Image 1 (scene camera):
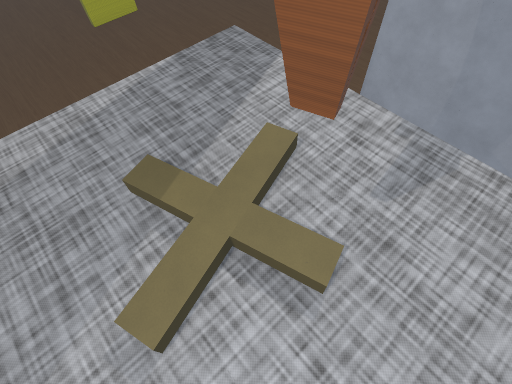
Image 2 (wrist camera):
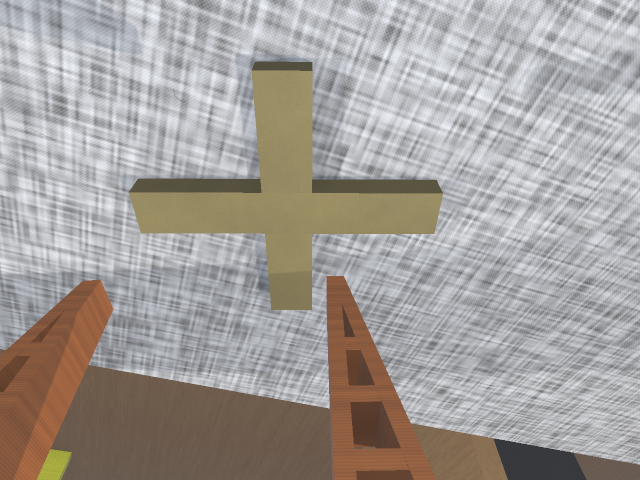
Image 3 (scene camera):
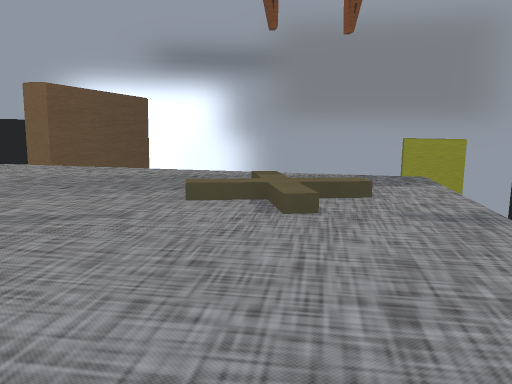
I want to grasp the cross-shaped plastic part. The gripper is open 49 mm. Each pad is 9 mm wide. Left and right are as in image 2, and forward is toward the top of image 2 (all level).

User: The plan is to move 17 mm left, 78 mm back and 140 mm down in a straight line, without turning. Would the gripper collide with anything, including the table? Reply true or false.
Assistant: true
